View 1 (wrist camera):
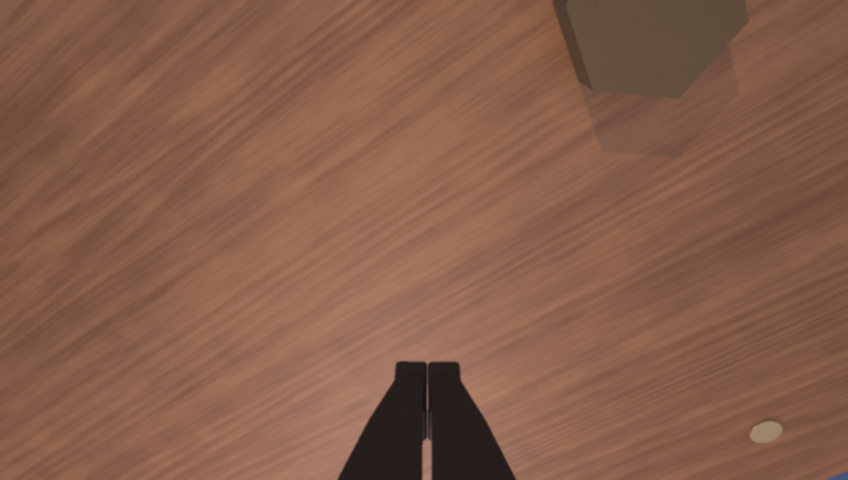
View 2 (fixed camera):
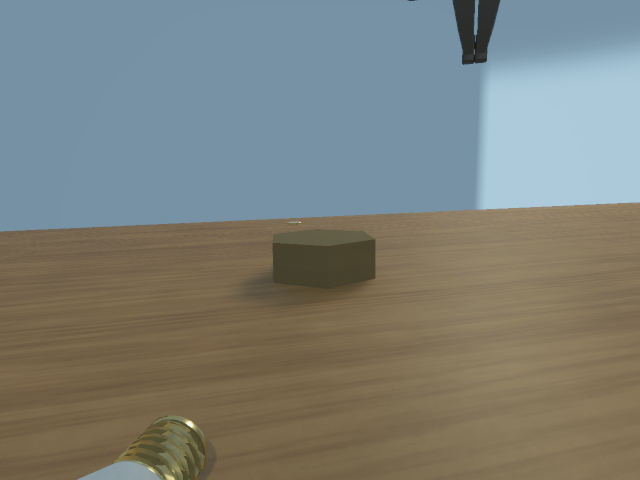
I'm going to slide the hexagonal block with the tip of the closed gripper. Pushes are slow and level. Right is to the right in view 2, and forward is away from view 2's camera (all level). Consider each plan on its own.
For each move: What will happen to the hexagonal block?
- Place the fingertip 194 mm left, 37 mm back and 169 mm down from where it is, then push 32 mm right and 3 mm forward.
It slides, and turns clockwise by about 20° (seen from above).
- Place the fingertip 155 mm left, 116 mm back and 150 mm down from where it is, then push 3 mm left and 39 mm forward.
It slides, and turns clockwise by about 10° (seen from above).
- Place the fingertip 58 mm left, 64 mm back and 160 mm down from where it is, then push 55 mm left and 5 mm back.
It slides, and turns clockwise by about 20° (seen from above).
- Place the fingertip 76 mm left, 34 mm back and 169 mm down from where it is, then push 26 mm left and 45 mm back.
It slides, and turns clockwise by about 25° (seen from above).
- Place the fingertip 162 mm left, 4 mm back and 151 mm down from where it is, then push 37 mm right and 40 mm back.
It slides, and turns clockwise by about 30° (seen from above).
